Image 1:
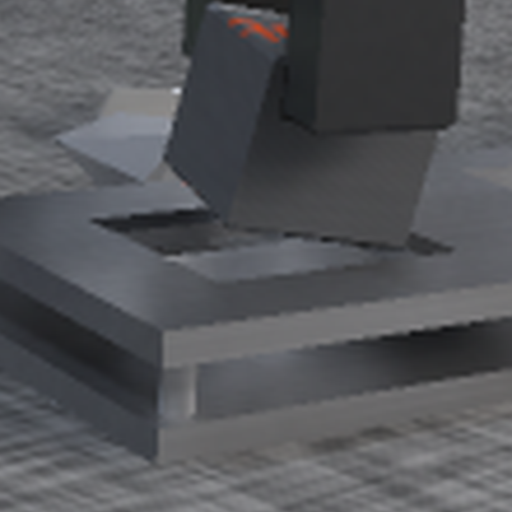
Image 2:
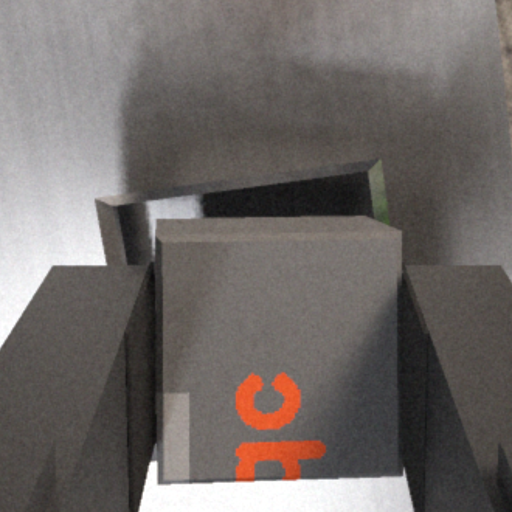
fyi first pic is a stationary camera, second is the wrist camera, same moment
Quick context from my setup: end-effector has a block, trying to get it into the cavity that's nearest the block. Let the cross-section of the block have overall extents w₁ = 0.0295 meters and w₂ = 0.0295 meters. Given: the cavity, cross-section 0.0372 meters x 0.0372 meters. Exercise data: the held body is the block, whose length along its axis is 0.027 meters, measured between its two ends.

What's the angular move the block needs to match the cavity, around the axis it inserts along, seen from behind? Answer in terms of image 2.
8 degrees counterclockwise

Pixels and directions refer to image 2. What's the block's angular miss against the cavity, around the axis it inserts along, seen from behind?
8 degrees clockwise

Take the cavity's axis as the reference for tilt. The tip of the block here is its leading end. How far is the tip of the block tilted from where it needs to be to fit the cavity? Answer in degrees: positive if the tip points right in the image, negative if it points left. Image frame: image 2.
-6°

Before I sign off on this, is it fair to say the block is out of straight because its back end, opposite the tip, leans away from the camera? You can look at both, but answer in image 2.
No

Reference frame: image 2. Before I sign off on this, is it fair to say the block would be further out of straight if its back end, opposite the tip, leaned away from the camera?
No

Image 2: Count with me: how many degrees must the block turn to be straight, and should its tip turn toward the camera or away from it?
12 degrees, toward the camera.

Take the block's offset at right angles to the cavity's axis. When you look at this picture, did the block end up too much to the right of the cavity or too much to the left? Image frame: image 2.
right

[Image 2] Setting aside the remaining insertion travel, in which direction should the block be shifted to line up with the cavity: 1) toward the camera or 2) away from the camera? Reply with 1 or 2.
2
